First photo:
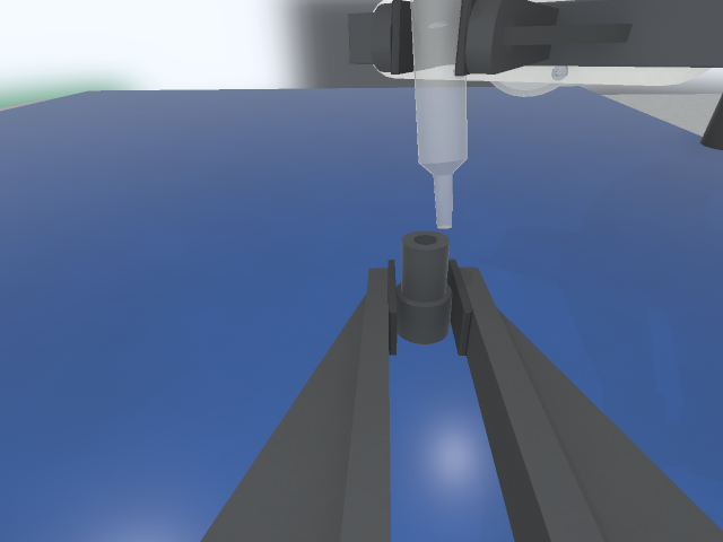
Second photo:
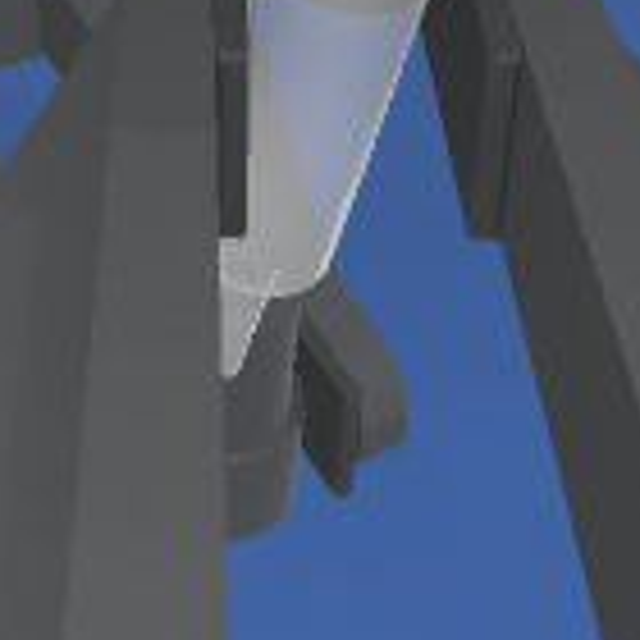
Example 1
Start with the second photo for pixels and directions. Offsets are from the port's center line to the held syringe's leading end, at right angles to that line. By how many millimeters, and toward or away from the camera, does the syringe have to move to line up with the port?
8 mm away from the camera.
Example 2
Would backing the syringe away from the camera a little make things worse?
No
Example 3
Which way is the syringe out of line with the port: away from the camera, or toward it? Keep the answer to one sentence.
It is out of line toward the camera.
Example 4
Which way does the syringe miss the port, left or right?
left
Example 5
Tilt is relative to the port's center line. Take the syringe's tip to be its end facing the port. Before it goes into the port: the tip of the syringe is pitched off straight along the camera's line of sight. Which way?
Away from the lens
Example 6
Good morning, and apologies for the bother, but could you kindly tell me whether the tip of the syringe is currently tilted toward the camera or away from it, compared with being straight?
Away
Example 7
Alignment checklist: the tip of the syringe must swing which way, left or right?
right
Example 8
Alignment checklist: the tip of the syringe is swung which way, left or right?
left
